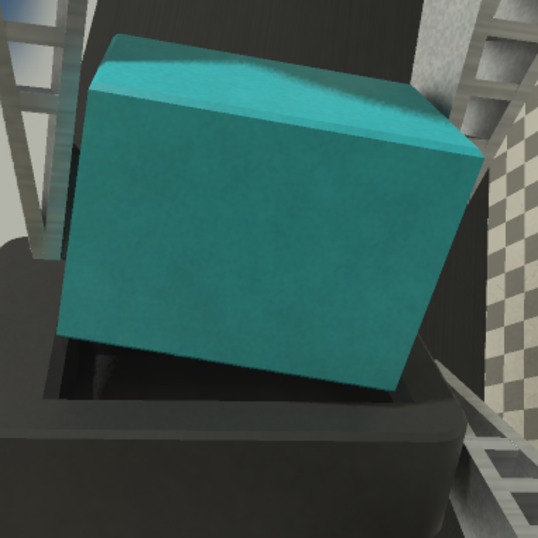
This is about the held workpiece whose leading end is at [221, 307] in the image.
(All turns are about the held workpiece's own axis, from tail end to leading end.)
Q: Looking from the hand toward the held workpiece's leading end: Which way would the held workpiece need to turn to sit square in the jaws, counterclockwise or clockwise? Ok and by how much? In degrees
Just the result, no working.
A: 14 deg counterclockwise
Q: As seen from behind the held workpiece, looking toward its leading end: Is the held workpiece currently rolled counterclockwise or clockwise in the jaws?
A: clockwise
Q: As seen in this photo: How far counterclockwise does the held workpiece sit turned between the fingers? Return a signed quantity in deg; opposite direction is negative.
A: -14
